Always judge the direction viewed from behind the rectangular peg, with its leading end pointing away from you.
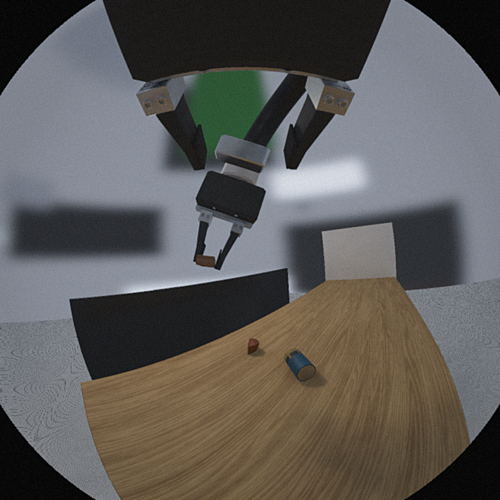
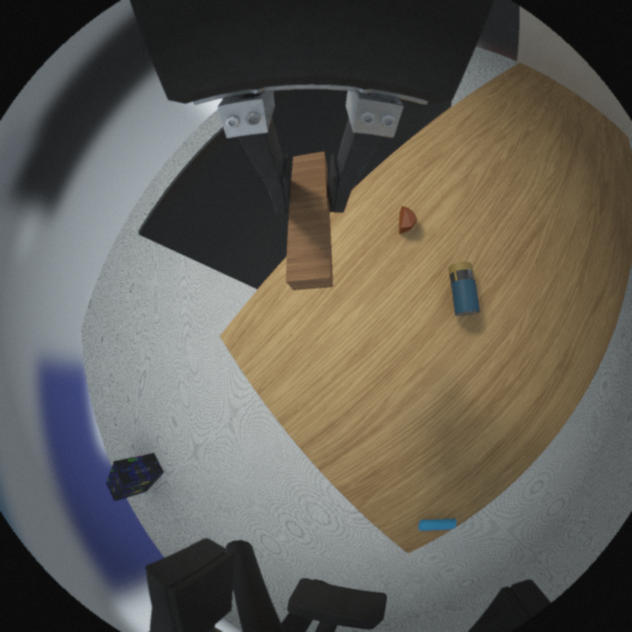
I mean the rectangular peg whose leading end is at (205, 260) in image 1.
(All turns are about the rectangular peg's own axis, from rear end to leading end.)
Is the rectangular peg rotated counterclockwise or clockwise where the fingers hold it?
Clockwise
